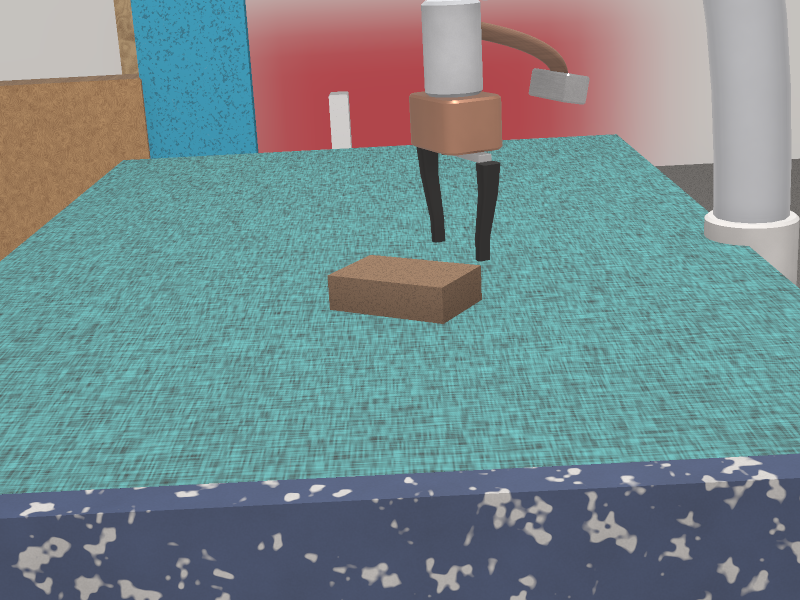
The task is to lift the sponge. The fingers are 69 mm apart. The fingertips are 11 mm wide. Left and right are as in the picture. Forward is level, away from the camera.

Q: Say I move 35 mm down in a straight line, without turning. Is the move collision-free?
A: Yes
